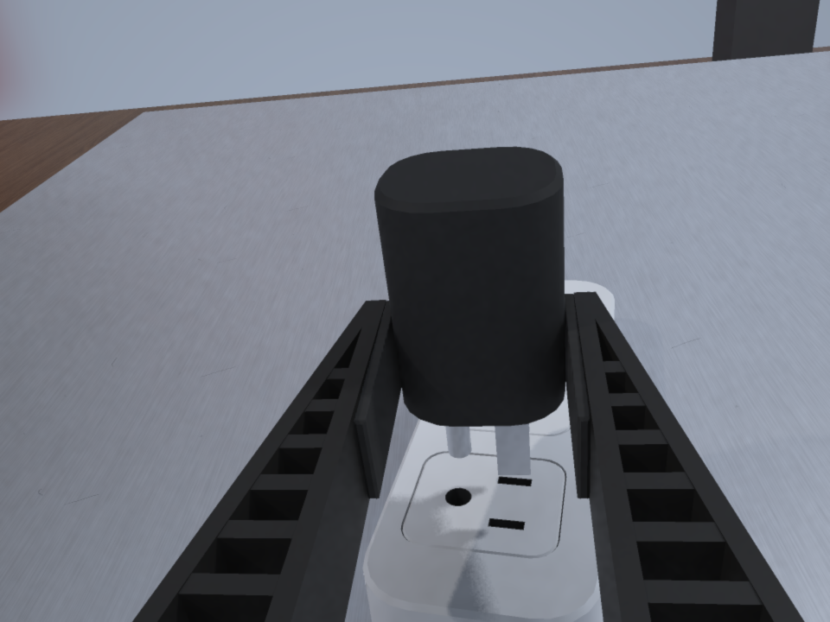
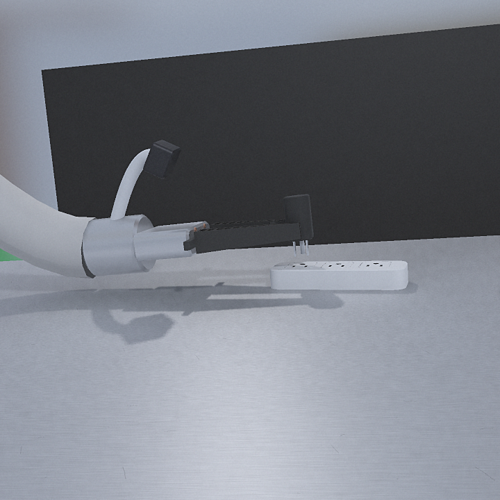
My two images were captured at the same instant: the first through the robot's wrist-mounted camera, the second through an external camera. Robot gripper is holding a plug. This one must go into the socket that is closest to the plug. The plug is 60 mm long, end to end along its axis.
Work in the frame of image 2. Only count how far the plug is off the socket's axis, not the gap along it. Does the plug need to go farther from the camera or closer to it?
Farther from the camera, by 1.3 mm.
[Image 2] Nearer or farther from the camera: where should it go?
farther
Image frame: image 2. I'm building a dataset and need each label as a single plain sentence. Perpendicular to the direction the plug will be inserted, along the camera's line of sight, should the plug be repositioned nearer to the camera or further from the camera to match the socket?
It should be repositioned further from the camera.
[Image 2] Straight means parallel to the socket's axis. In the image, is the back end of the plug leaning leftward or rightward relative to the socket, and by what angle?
Leftward, 3°
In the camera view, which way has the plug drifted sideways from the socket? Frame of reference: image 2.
To the right
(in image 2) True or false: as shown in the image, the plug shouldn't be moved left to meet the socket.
False
